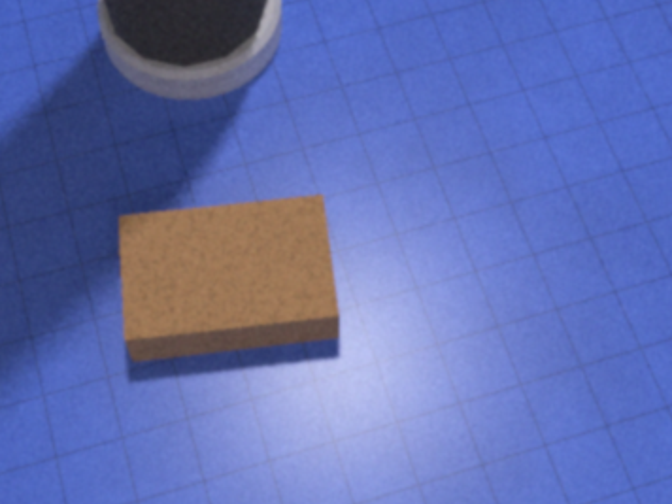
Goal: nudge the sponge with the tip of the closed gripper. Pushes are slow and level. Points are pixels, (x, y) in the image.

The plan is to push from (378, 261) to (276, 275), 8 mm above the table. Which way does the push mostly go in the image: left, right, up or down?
left

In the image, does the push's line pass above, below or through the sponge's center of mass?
Through it

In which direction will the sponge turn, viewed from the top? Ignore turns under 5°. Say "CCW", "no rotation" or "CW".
no rotation
